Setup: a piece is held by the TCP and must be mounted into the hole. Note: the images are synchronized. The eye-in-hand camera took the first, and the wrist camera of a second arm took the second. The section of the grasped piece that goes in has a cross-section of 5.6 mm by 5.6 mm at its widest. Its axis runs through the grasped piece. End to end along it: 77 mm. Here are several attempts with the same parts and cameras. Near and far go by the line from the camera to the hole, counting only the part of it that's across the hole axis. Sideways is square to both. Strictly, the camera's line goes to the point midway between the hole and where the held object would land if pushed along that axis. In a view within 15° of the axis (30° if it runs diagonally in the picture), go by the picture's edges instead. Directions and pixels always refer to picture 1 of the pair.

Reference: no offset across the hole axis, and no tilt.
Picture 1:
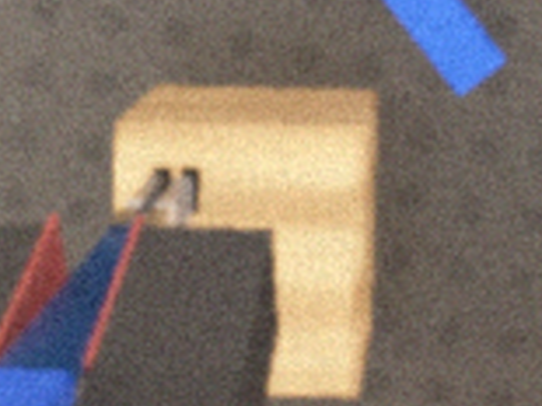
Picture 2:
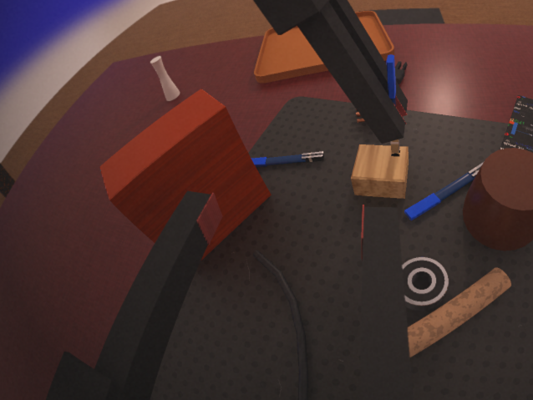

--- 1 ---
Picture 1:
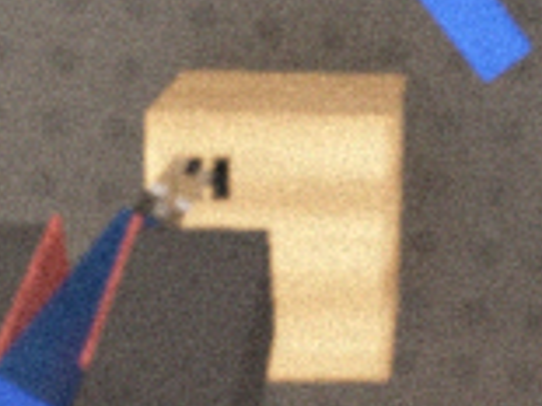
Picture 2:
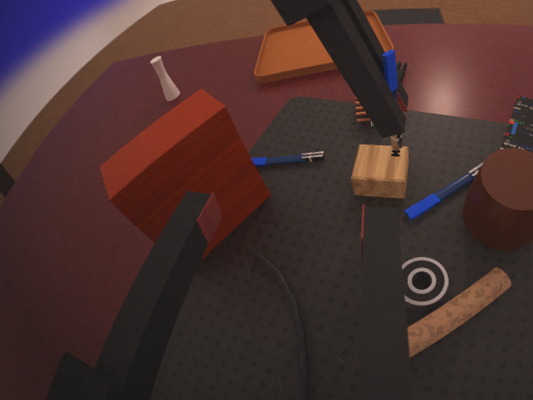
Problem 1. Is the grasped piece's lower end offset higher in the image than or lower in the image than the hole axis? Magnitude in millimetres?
1.1 mm higher
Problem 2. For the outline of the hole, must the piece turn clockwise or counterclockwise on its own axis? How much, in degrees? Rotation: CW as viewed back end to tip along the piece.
31° counterclockwise
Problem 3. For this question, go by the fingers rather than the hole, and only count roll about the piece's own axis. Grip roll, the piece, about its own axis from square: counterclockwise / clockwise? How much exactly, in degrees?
31° clockwise
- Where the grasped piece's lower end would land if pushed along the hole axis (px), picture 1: (191, 170)

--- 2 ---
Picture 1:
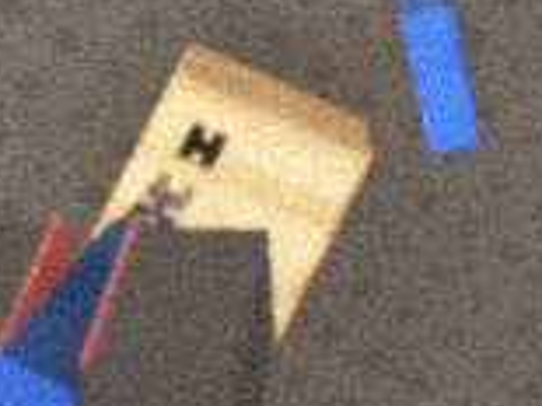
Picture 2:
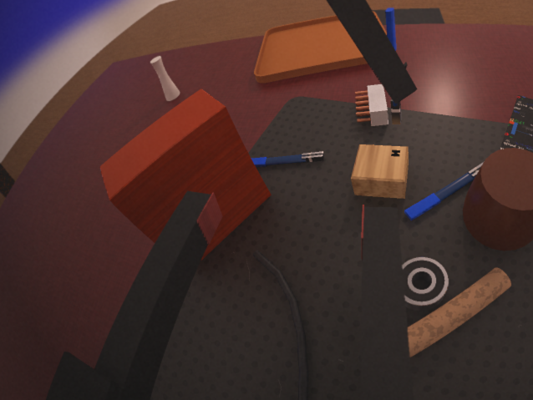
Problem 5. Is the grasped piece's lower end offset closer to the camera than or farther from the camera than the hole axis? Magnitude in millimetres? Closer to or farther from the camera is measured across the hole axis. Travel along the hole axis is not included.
2.1 mm closer
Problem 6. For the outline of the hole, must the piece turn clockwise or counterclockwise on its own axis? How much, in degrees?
3° counterclockwise
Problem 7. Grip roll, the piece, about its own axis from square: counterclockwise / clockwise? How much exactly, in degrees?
28° clockwise
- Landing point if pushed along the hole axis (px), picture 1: (192, 130)

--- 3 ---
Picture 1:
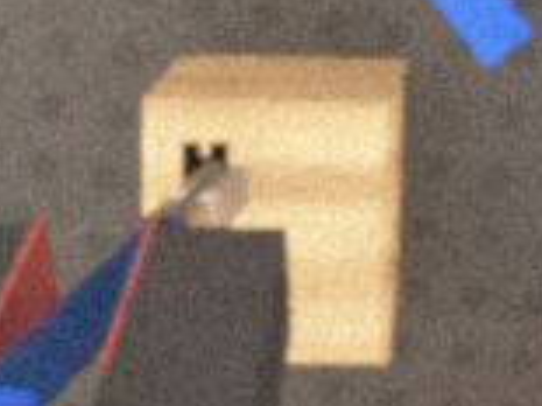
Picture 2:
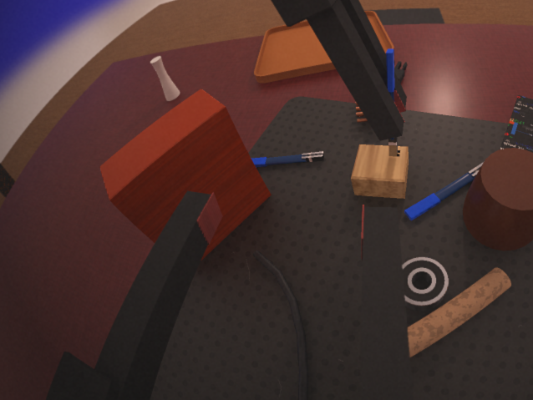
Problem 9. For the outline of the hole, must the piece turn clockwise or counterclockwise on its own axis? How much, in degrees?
0°
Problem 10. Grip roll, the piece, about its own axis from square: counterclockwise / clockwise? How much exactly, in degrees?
0°
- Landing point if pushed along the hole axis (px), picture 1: (233, 173)

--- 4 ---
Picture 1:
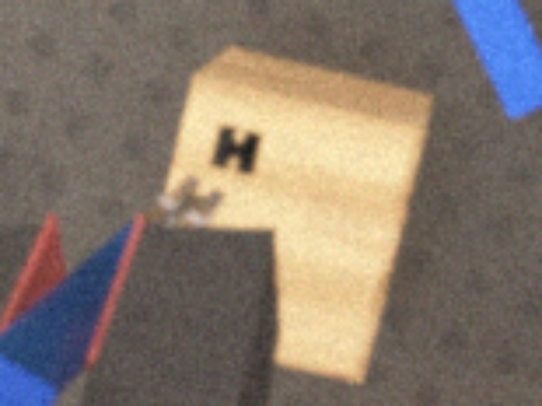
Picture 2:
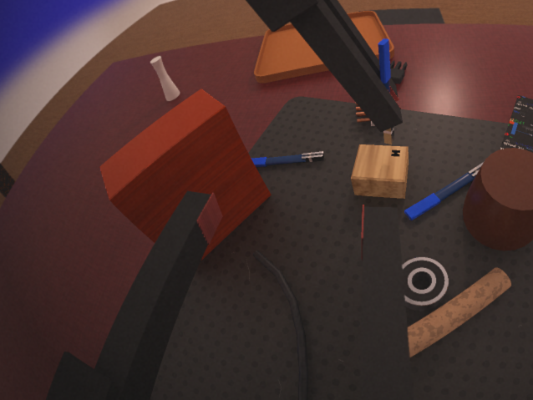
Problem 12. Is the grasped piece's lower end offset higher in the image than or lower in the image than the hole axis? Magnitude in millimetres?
3.8 mm lower
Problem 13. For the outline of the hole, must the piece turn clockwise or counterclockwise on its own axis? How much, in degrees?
15° counterclockwise
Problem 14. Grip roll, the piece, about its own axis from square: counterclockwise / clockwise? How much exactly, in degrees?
27° clockwise
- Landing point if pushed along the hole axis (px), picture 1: (220, 176)
